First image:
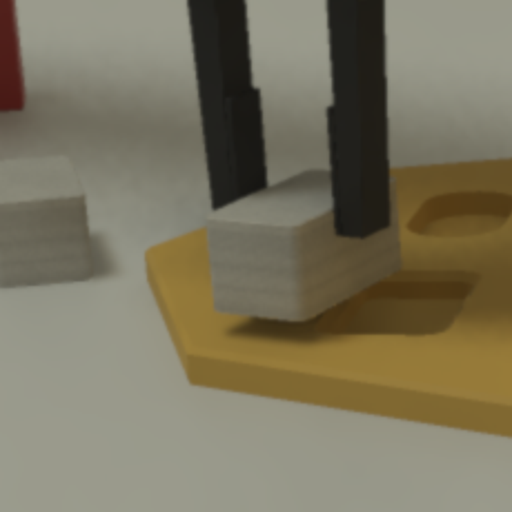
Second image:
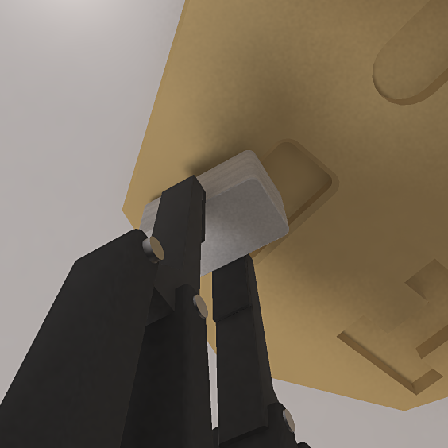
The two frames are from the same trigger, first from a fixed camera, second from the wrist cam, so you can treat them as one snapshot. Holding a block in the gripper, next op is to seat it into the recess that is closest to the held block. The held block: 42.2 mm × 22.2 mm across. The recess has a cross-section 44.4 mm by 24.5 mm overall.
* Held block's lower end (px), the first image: (310, 289)
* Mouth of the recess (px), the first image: (400, 301)
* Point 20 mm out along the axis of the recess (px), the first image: (395, 210)
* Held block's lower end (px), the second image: (212, 203)
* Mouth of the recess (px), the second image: (266, 206)
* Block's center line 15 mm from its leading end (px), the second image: (212, 226)
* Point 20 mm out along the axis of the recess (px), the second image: (273, 238)
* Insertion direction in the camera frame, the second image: [0.00, -0.41, 0.91]
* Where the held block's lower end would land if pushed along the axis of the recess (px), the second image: (212, 195)
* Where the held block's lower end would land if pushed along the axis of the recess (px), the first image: (312, 312)

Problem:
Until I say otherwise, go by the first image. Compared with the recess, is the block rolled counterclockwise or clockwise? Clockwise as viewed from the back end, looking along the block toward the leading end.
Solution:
Clockwise

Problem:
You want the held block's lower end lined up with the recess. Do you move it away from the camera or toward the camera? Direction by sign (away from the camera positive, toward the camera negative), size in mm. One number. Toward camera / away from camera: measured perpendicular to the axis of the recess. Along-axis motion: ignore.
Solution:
5

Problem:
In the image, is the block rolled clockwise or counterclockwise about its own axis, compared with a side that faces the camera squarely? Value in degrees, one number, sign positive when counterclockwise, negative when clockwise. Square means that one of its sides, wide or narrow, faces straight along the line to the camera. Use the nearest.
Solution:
-32
